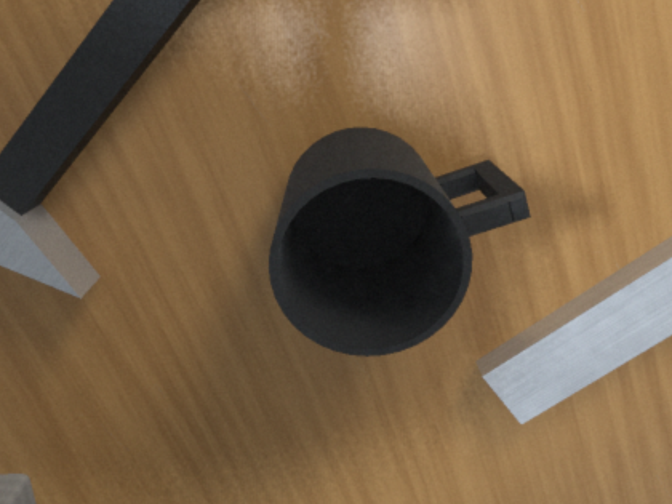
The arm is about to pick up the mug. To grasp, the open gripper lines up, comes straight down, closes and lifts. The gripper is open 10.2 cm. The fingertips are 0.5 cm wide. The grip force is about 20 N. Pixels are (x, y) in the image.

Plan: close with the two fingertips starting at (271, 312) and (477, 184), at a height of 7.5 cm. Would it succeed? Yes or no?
Yes
